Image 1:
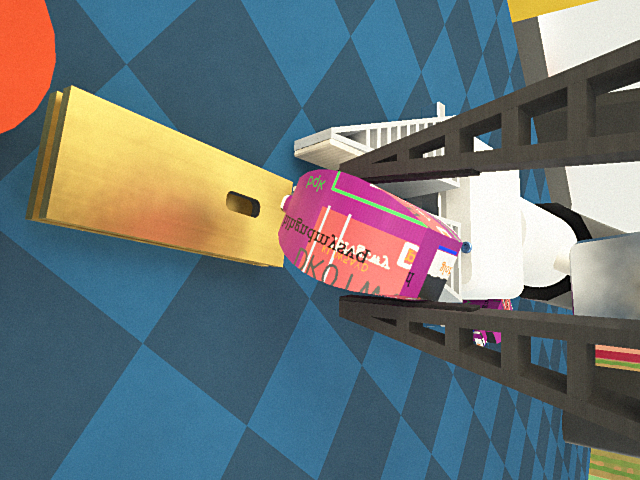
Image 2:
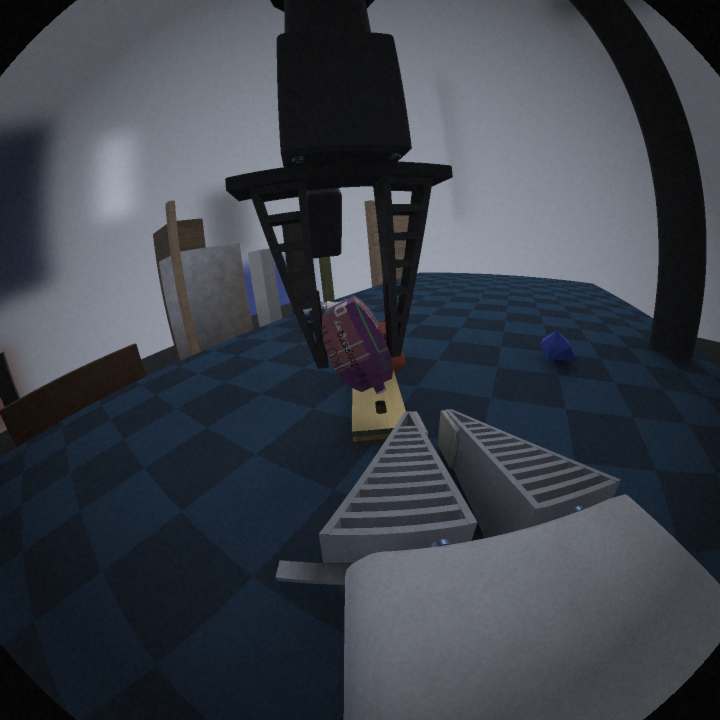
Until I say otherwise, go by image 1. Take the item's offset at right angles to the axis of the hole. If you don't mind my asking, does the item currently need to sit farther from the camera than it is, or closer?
closer
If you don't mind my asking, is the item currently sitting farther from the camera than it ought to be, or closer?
farther
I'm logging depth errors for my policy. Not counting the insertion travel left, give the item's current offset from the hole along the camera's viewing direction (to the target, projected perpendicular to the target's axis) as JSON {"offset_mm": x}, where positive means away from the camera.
{"offset_mm": 5.7}
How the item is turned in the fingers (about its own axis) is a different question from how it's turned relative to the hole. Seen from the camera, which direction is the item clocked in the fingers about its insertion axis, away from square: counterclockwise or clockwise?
clockwise
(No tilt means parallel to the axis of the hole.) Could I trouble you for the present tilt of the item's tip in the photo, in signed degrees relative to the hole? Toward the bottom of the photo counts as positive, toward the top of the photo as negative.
-19°
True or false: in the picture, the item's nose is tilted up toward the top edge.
True
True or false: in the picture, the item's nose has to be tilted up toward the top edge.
False
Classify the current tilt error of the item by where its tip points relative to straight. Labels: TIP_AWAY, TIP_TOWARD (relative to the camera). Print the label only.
TIP_AWAY
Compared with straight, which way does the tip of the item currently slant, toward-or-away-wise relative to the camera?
Away from the camera
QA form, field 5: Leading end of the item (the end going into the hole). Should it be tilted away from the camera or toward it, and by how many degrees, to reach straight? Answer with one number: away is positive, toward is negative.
-7°
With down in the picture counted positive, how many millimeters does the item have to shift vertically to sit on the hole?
-1.4 mm
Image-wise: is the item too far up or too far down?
Too far down
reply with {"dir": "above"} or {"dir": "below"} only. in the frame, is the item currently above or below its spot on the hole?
{"dir": "below"}
